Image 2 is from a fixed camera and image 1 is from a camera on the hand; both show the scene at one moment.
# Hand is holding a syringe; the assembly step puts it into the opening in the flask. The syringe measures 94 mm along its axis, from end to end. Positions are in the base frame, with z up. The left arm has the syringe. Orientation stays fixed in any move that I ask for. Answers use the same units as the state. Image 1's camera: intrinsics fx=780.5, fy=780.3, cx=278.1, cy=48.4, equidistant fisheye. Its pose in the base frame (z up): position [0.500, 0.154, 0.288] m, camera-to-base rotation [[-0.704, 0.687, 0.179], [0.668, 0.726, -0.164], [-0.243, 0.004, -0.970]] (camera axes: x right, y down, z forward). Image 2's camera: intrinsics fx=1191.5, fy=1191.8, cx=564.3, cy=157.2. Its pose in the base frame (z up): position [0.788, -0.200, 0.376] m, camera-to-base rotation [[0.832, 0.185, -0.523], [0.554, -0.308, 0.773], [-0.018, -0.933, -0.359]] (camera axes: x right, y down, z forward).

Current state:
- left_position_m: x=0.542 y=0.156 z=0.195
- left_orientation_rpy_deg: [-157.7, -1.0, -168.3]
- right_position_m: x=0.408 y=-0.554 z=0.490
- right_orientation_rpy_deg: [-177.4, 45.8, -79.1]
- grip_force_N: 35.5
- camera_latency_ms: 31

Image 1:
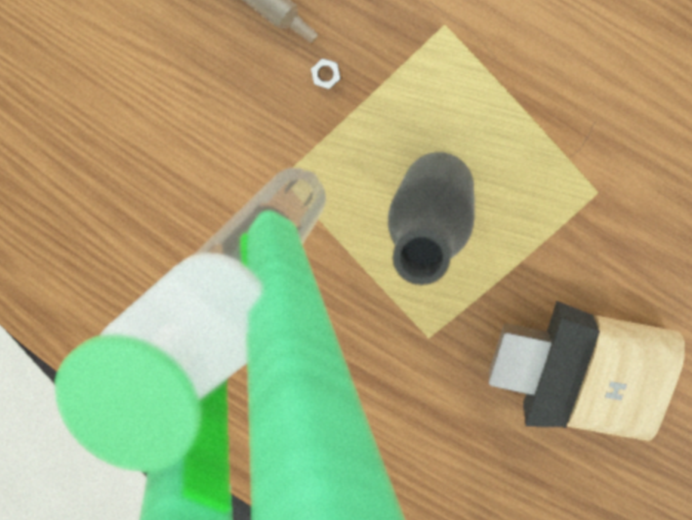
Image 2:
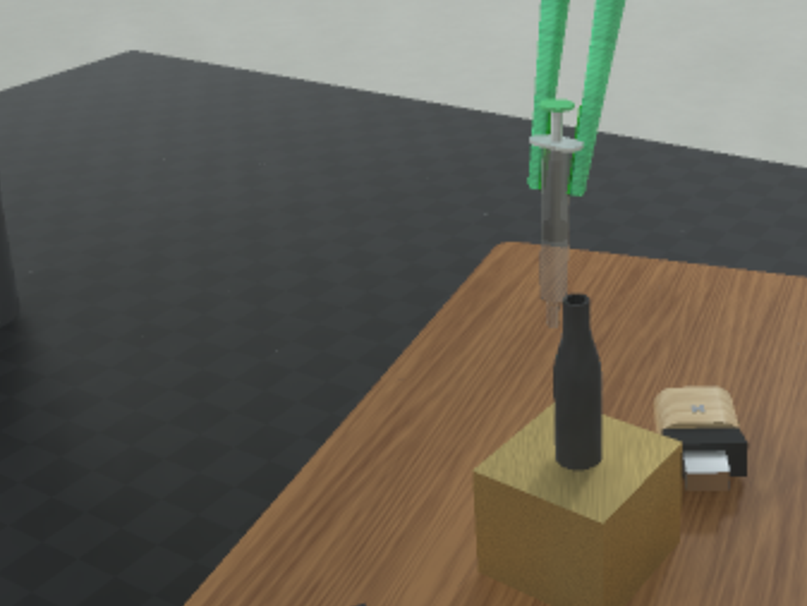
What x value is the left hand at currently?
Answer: 0.542 m
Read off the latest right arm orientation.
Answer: [-177.4, 45.8, -79.1]
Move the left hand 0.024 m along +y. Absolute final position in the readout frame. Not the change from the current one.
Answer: x=0.542 y=0.180 z=0.195
